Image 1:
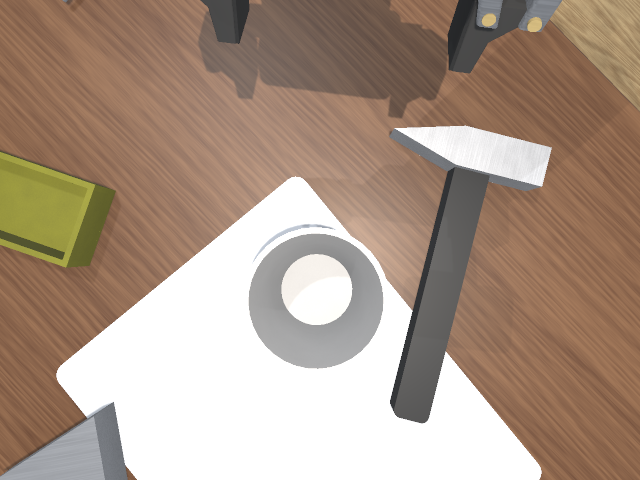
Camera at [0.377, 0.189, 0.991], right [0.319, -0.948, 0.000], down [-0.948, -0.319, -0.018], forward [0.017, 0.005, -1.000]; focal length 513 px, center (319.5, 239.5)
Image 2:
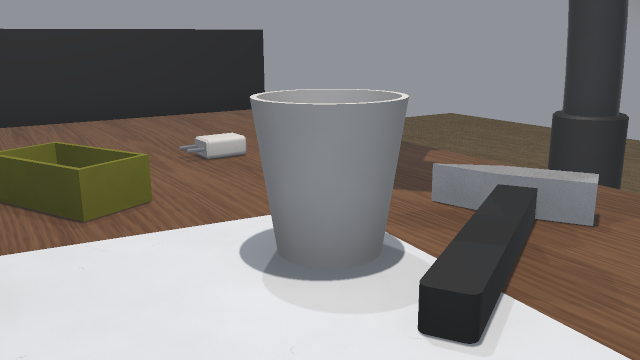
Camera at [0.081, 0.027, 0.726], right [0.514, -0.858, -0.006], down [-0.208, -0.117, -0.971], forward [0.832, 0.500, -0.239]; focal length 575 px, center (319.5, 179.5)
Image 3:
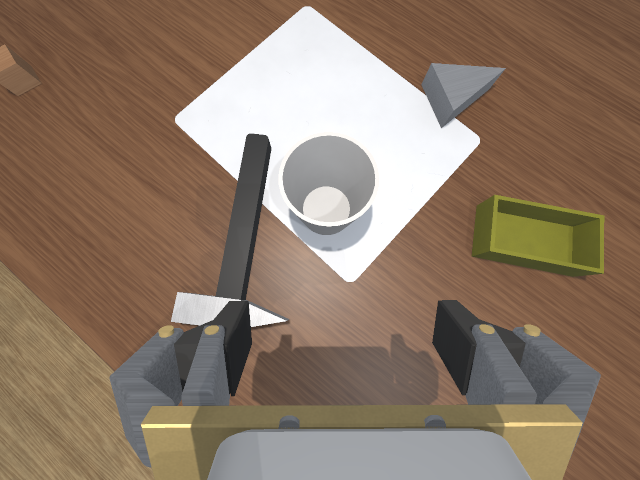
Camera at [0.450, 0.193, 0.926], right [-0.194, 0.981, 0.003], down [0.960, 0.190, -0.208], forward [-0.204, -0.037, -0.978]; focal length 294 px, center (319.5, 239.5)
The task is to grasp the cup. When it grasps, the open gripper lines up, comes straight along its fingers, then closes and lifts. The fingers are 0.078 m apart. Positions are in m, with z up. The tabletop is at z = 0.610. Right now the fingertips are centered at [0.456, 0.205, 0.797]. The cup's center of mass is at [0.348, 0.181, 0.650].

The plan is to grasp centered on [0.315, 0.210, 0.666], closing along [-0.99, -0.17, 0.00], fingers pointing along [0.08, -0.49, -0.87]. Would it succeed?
No.
